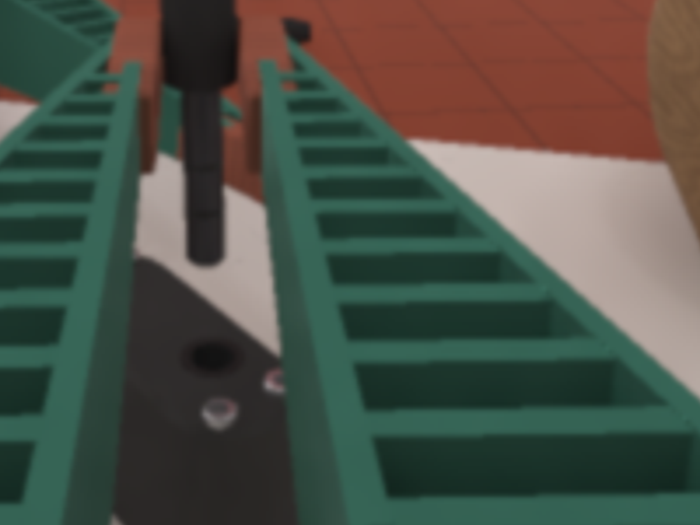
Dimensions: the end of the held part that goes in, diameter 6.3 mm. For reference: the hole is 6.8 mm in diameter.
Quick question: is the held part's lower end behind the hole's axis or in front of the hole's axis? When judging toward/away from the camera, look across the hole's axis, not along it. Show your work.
Lower end at (206, 261), hole at (212, 357)
Gap along the axis ≈ 11.8 mm
Pushed straight in, it lands at (206, 325)
Its miss has a component of 31.4 px away from the viewer
Scale that way ≈ 3.83 px/mm
Offset = 31.4 / 3.83 = 8.2 mm
Answer: behind
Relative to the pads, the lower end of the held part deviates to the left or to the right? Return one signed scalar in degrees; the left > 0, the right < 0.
-1
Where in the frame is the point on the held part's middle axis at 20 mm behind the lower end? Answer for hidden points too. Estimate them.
(202, 142)
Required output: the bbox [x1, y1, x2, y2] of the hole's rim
[190, 343, 234, 370]
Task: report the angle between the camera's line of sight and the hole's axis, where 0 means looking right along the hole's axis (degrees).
54
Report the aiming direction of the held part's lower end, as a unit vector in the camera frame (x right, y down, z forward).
[0.03, 0.96, 0.28]
